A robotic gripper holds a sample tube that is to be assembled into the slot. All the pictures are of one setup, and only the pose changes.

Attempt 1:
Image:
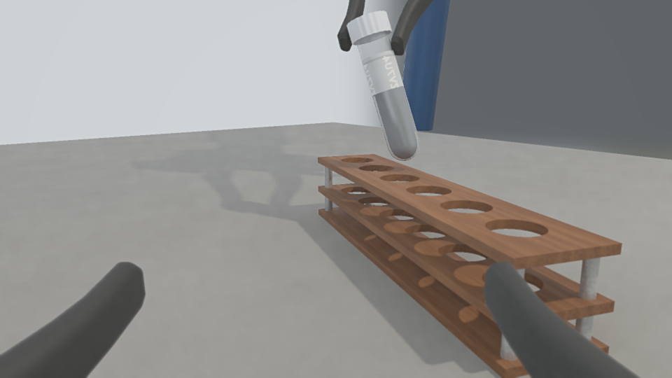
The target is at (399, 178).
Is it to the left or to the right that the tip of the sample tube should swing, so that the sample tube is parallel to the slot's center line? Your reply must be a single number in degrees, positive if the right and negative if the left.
-18
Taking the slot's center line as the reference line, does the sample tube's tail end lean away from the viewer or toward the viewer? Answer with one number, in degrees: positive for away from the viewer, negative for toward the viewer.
5
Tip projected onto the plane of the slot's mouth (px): (407, 171)
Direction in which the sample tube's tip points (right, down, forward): [0.29, 0.95, 0.08]
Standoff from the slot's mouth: 6.1 mm

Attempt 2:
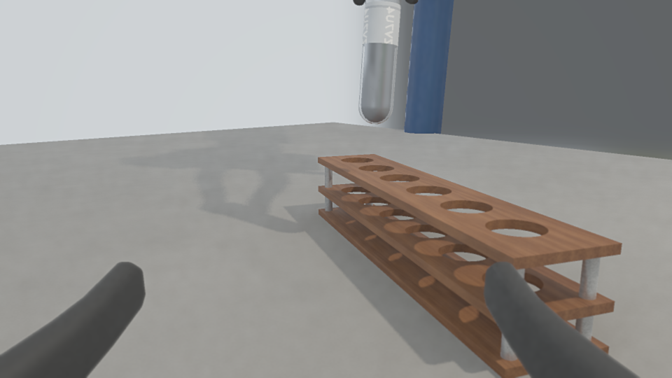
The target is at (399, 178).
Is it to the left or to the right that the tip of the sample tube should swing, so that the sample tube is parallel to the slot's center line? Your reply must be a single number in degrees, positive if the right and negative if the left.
3
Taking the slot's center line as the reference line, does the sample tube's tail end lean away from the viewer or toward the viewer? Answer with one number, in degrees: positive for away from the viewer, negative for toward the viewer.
6
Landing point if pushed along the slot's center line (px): (373, 176)
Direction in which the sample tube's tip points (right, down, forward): [-0.06, 0.99, 0.12]
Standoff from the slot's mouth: 26.9 mm

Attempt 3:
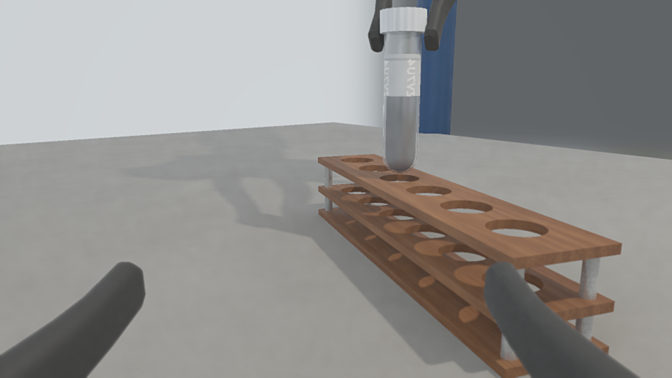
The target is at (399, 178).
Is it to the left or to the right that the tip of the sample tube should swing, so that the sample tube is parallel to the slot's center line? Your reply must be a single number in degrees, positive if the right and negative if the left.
0
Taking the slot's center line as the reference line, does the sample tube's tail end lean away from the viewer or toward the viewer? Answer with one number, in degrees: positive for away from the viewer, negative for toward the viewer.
0
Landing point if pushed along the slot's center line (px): (399, 178)
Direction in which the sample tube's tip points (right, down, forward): [0.01, 0.98, 0.22]
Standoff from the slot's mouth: 2.6 mm

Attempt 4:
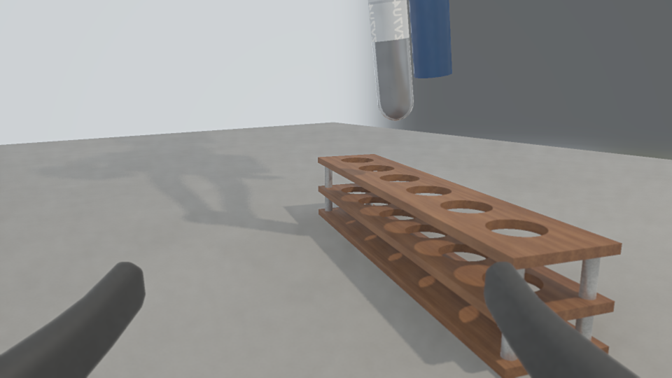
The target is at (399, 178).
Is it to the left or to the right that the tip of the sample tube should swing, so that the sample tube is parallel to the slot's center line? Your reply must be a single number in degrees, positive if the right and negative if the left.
-6
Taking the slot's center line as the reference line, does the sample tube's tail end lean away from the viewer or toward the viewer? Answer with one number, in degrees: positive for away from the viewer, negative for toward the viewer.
-7
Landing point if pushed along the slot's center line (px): (395, 177)
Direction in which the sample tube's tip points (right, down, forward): [0.12, 0.94, 0.31]
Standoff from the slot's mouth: 29.2 mm

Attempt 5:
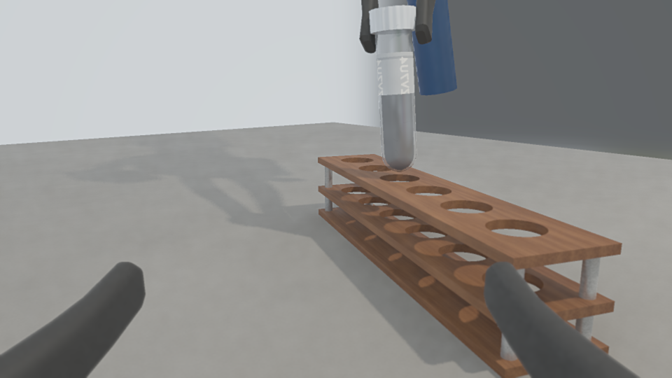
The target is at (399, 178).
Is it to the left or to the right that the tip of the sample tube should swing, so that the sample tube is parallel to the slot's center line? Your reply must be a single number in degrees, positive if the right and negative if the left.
-4
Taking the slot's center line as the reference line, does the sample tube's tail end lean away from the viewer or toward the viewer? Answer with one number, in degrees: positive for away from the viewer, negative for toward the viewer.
0
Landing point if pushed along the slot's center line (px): (399, 177)
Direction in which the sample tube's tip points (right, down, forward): [0.07, 0.98, 0.20]
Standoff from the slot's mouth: 3.5 mm

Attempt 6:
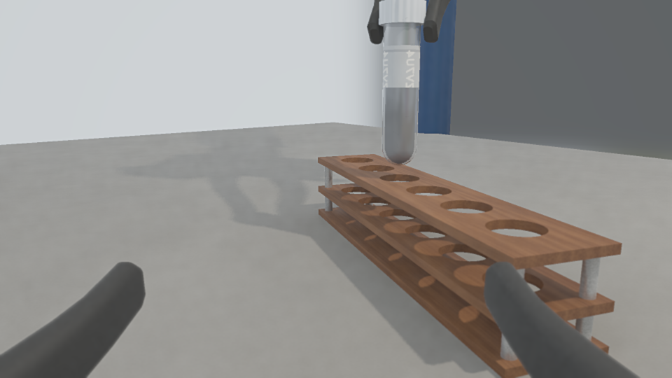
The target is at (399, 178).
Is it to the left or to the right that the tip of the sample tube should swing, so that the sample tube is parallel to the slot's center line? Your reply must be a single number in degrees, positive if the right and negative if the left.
0
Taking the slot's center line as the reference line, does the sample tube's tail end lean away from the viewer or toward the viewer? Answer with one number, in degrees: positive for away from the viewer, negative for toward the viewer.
0
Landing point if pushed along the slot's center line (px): (398, 177)
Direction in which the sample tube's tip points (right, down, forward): [0.01, 0.98, 0.22]
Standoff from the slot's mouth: 6.6 mm

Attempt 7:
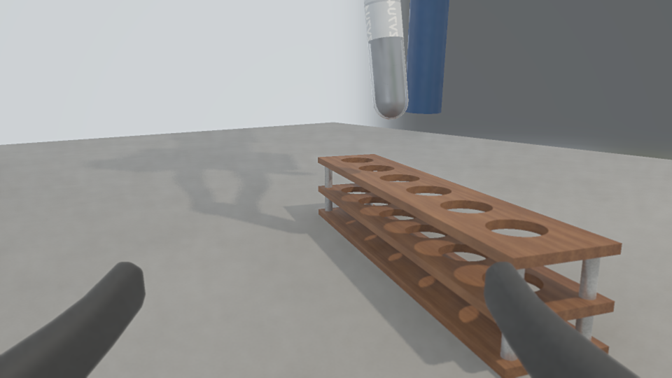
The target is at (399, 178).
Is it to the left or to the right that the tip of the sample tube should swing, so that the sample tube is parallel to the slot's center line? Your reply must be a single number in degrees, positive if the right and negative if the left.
-6
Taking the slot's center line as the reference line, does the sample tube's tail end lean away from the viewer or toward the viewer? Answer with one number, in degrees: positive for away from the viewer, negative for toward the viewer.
6
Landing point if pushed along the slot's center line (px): (391, 177)
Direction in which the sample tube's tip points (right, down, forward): [0.10, 0.99, 0.10]
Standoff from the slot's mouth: 29.5 mm

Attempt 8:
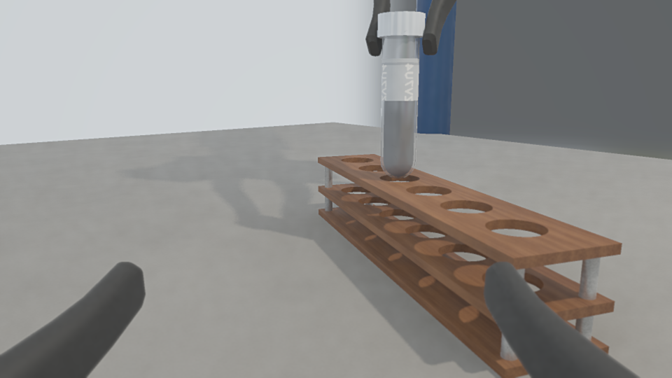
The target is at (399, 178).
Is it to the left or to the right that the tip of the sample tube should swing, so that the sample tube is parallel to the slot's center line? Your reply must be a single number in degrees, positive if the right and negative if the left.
0
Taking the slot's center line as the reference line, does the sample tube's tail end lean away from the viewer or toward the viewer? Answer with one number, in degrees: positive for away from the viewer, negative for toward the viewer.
0
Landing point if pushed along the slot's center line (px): (397, 179)
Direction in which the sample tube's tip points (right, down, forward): [0.01, 0.98, 0.22]
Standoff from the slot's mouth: 0.6 mm
